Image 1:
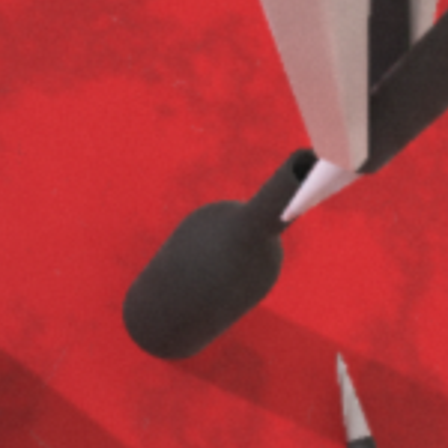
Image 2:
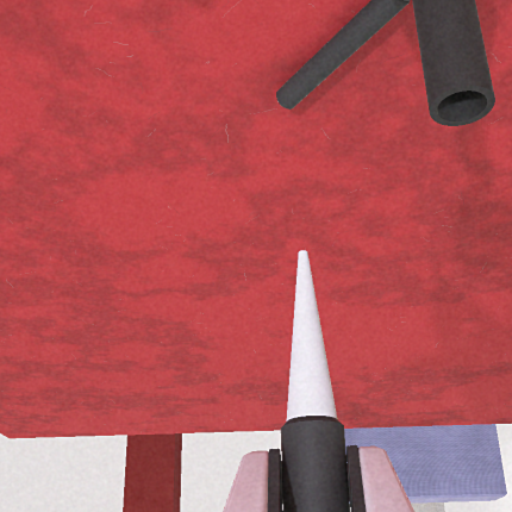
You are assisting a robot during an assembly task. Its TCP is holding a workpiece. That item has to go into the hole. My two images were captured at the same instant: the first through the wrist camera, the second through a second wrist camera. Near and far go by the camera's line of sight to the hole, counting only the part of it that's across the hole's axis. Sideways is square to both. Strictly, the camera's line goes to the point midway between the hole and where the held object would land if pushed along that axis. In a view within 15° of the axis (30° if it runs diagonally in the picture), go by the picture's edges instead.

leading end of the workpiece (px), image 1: [286, 217]
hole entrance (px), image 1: [310, 170]
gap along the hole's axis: 27.2 mm
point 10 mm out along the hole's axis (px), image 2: [470, 152]
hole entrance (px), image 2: [461, 106]
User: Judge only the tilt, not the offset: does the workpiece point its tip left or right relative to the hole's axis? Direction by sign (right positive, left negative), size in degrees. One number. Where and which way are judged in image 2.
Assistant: 0
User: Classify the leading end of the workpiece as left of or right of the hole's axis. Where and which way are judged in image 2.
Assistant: left
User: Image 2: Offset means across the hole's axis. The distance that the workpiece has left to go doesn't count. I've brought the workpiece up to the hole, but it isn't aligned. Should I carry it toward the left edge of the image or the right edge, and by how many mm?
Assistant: The right edge, 30.4 mm
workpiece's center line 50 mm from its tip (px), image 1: [423, 85]
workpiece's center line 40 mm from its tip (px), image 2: [315, 495]
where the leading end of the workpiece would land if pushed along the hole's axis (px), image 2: [296, 123]
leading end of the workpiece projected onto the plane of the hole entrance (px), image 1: [236, 266]
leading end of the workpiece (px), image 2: [303, 252]
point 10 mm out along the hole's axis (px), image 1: [329, 151]
